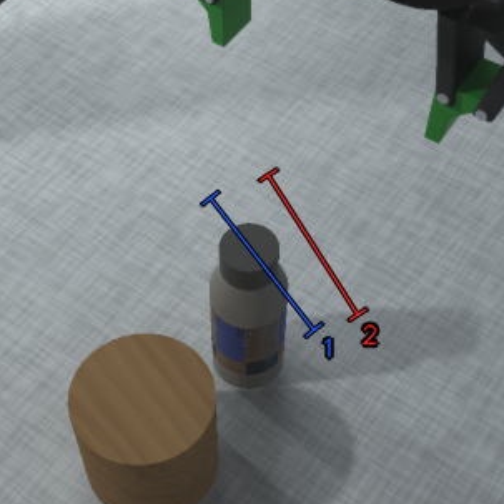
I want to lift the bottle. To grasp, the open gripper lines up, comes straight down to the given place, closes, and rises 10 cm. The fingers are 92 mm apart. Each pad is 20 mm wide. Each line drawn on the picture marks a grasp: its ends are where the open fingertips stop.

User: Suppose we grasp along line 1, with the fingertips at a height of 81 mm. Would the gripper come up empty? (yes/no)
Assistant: no
